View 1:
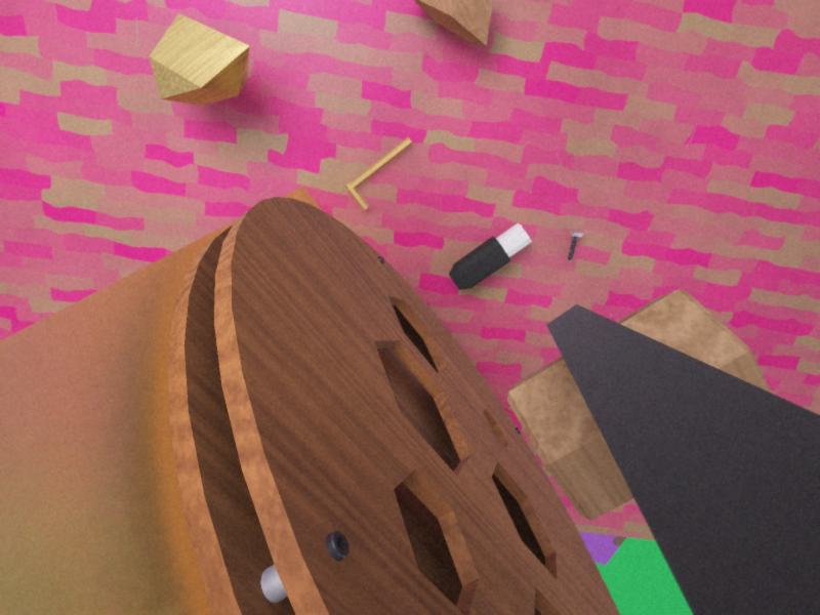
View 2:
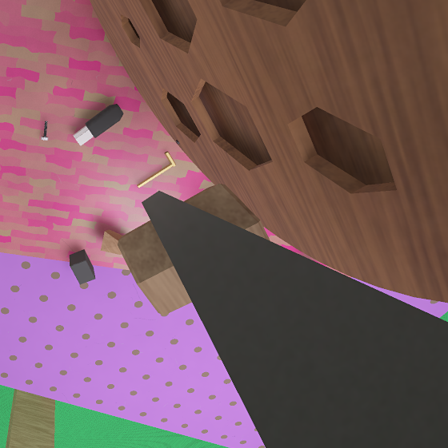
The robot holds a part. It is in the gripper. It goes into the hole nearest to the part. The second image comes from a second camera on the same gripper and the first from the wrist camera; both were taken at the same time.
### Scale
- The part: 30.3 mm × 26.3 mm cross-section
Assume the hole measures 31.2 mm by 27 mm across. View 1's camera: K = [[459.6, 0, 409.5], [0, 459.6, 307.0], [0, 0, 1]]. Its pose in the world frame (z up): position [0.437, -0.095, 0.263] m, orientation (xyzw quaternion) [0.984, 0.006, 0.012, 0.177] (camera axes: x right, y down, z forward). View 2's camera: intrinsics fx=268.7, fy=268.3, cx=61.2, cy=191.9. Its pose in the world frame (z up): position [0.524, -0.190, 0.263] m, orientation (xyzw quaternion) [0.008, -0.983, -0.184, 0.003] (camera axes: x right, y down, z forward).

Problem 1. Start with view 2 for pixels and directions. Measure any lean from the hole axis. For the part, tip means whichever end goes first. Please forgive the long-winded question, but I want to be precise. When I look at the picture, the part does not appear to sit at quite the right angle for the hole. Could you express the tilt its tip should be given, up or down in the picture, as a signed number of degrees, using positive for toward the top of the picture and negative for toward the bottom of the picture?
+2°
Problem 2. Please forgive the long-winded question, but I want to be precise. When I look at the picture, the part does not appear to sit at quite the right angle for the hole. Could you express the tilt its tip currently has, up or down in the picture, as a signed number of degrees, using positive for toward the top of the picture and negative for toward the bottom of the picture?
-2°
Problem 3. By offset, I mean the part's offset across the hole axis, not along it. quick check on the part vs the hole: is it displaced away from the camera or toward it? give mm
away from the camera, 3.7 mm
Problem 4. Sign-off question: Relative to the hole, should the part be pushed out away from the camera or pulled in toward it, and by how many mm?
In toward the camera, 3.7 mm
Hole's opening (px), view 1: (438, 535)
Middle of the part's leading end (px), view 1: (542, 448)
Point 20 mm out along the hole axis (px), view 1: (517, 489)
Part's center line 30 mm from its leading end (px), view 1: (679, 369)
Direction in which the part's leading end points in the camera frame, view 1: [-0.82, 0.55, 0.16]
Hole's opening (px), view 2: (334, 152)
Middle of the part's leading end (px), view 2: (242, 218)
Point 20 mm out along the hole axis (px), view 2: (266, 192)
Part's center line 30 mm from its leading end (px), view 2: (156, 263)
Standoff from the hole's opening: 29.1 mm
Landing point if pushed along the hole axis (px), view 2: (336, 164)
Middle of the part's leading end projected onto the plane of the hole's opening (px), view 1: (425, 518)
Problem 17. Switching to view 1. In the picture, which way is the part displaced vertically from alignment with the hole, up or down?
Up
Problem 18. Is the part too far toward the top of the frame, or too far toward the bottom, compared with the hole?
Too far toward the top
